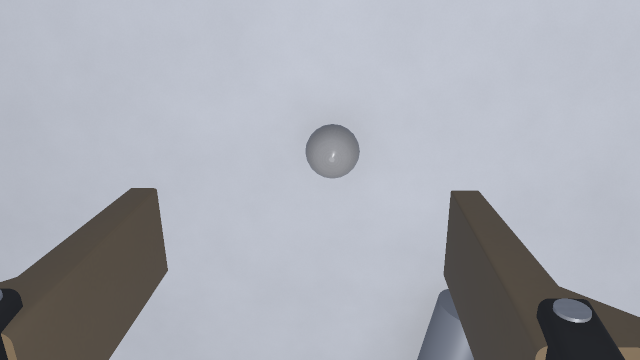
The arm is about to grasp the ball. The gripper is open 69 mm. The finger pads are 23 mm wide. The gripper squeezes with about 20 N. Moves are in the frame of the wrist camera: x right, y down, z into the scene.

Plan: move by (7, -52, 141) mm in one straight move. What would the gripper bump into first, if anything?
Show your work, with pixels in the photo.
Path of the gripper's tip: (302, 233) to (326, 106)
Height above the table: 169 mm to 19 mm
Nothing is in the way.
Answer: Nothing

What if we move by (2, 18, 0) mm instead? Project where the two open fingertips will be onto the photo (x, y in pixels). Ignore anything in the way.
(172, 306) and (456, 312)

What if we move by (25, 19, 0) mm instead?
(264, 306) and (552, 312)
